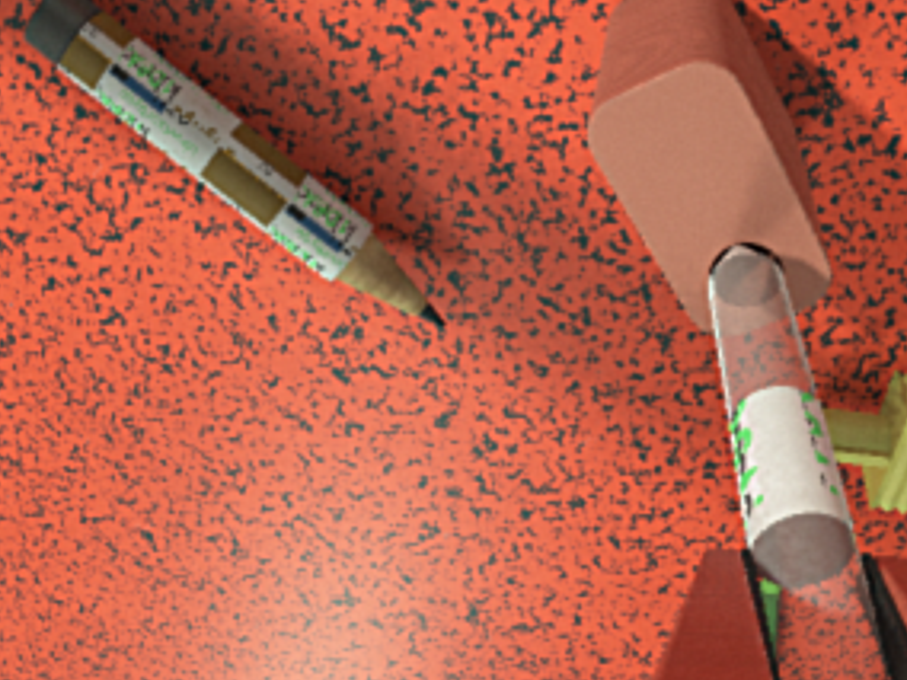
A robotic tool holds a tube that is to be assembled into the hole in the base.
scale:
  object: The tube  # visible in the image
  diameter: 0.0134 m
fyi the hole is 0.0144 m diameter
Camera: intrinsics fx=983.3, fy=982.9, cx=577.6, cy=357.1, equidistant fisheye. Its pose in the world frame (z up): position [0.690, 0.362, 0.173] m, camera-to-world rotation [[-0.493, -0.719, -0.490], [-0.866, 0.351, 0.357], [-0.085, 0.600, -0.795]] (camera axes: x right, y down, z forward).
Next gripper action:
Tilt the tube's rear end 4 deg left, pivoting on its tip. Move the tube 1.1 mm right and 5.3 mm farther from the camera. Then slide it straight in.

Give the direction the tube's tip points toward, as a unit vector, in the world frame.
[0.00, 0.07, -1.00]

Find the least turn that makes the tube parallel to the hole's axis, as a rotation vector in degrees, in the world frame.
[-4, 0, 0]

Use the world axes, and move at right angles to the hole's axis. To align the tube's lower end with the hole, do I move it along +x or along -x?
-x

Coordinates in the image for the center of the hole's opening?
(746, 275)

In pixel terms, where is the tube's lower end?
(738, 253)

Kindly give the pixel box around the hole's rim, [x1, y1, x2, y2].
[708, 242, 784, 307]

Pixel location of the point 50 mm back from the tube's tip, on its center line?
(776, 423)

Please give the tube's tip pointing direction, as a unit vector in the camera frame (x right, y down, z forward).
[0.02, -0.57, 0.82]

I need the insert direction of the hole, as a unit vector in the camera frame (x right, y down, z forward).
[0.08, -0.60, 0.80]

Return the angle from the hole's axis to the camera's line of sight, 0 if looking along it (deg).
32 deg

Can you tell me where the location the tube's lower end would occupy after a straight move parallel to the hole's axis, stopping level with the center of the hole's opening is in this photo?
(738, 252)

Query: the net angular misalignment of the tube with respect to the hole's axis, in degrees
4 deg
